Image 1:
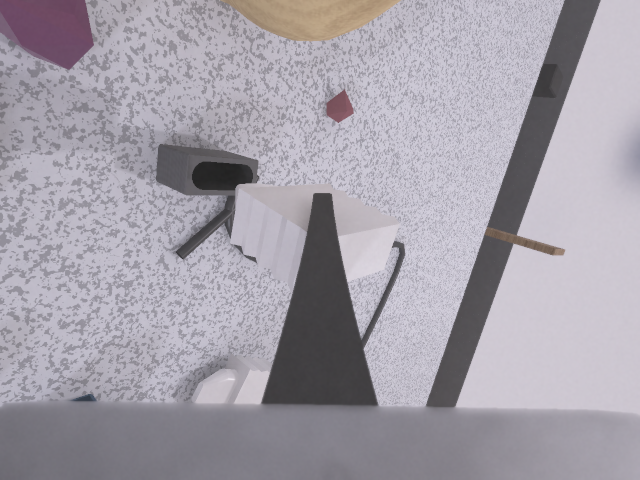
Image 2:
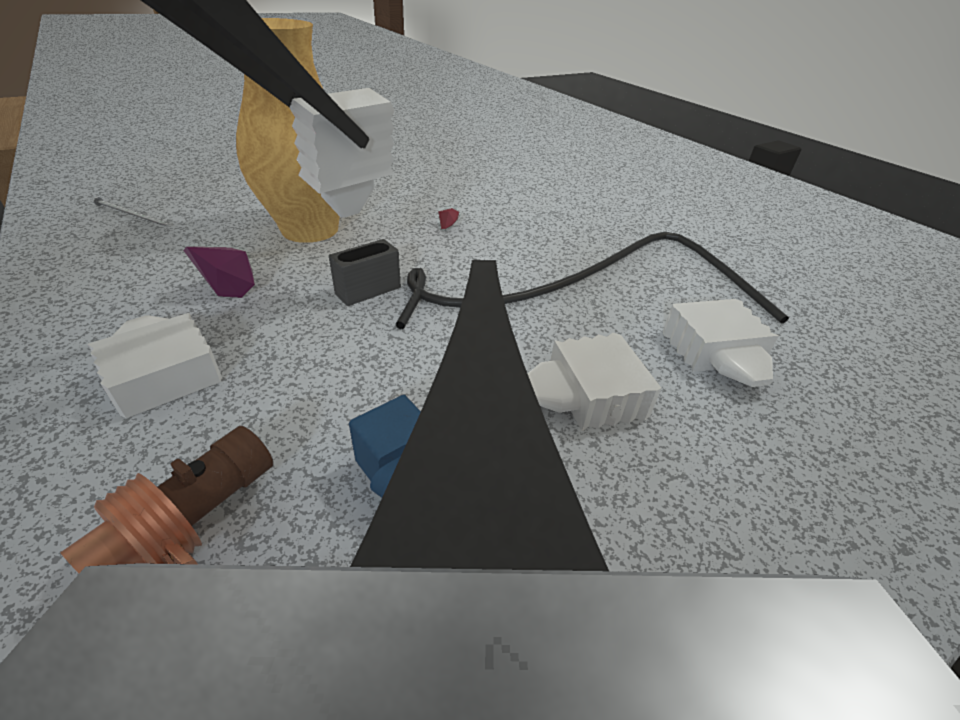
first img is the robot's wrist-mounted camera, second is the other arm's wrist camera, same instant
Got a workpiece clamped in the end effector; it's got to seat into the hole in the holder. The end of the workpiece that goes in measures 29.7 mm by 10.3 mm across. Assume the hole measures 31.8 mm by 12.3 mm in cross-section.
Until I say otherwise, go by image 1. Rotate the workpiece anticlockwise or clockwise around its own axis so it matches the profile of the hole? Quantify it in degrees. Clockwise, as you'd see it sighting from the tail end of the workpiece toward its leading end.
Clockwise, 4°
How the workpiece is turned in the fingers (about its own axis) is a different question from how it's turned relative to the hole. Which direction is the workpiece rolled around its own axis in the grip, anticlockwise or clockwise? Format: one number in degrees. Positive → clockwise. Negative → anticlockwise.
11
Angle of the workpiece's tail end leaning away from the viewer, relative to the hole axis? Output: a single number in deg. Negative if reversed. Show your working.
If it were straight, the workpiece would be seen about 39° from end-on
It's seen about 42° from end-on
Its tail end leans 42 - 39 = 3° away from the viewer, so its leading end points toward the viewer
Answer: 3
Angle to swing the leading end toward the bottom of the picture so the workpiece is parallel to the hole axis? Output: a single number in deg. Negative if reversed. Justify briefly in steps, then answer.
Leading end at [248, 188]
50 mm back along its center line: [338, 245]
If it were straight, that would be at [344, 224]
The difference has a component of 22.3 px toward the bottom of the picture
At about 3.14 px/mm, that's 22.3 / 3.14 = 7.1 mm
Its tail end leans asin(7.1 / 50) = 8° that way, so its leading end points toward the top of the picture
Answer: 8
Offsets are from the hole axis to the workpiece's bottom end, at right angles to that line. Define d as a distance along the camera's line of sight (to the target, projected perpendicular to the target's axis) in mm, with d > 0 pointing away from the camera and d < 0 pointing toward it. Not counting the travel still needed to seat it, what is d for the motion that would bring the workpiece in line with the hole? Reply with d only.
5.5
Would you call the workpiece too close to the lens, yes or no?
Yes
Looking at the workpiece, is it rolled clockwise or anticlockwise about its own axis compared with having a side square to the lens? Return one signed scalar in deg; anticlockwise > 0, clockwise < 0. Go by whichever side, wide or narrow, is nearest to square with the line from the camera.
28
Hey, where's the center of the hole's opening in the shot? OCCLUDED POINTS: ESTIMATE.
[224, 176]
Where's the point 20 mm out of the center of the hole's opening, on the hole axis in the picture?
[252, 186]
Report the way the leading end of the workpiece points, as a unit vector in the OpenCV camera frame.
[-0.69, -0.44, 0.58]
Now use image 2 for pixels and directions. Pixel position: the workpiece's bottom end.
[349, 213]
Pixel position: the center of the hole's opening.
[364, 252]
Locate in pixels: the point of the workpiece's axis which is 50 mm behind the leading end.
[344, 117]
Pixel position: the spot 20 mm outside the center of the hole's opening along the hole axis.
[360, 219]
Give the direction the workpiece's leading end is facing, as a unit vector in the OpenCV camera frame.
[-0.14, 0.67, 0.73]
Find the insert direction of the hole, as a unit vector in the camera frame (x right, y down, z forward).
[-0.05, 0.76, 0.65]
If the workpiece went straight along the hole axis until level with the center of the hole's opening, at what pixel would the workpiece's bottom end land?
[354, 254]
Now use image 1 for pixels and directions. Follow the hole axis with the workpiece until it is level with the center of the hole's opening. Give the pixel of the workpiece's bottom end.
[213, 175]
